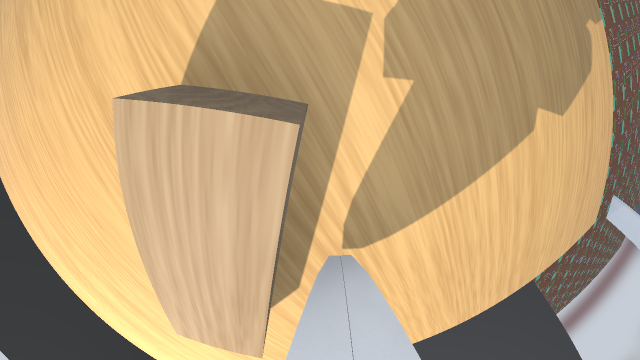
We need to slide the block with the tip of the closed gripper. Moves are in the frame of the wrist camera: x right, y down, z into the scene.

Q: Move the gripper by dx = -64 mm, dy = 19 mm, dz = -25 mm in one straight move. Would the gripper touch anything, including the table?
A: Yes

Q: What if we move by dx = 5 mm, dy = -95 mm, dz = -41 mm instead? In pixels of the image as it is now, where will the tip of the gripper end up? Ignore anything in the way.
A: (361, 34)

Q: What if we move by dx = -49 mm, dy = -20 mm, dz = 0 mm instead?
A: (243, 224)
